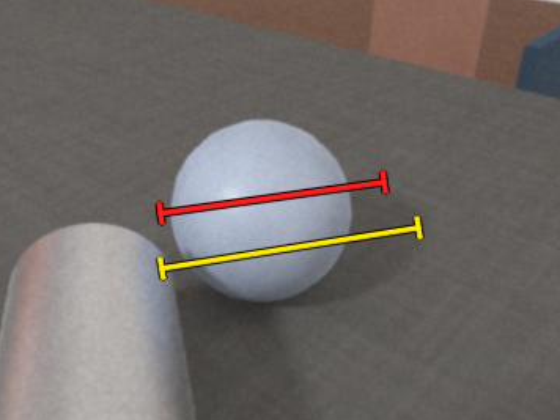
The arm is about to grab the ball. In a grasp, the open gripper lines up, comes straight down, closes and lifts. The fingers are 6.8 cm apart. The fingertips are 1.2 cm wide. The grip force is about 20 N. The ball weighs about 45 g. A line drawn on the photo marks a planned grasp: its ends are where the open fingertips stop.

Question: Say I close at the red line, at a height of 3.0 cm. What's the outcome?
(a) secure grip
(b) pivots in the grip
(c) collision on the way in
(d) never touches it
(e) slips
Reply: a
